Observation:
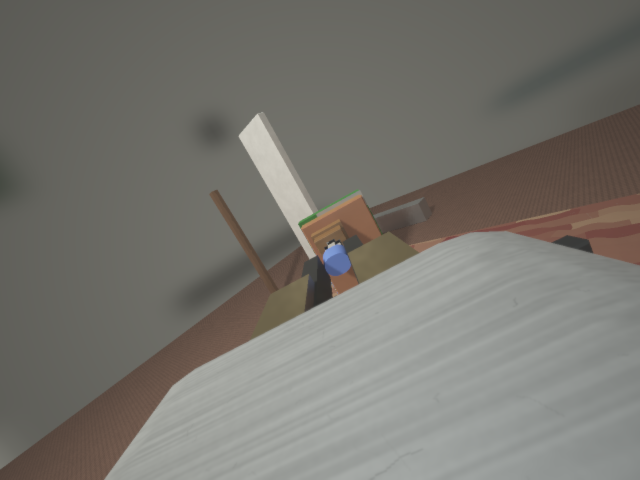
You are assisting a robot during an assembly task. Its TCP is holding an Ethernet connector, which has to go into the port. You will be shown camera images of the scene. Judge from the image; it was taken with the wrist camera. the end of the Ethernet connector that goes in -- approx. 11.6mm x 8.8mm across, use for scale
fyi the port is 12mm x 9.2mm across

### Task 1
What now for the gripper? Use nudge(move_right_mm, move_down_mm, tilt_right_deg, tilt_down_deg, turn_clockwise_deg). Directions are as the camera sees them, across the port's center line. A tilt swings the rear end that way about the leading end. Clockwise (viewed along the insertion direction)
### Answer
nudge(0.1, 0.0, 0, 0, 0)

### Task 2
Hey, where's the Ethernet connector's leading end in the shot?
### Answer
(334, 250)

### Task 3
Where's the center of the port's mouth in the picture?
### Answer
(334, 248)

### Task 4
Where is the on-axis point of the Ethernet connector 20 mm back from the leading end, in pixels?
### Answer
(336, 258)

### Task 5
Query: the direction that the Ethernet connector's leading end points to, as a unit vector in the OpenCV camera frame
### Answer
[0.00, -0.20, 0.98]

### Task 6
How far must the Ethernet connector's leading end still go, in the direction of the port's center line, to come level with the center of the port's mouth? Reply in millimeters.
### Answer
Hard to tell from nearly end-on: roughly 5 to 26 mm. A look from the side would help.

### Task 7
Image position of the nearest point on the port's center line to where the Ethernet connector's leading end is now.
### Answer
(334, 250)

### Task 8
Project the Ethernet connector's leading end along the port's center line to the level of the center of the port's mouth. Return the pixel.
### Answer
(334, 247)

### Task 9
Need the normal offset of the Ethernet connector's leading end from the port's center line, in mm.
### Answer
0
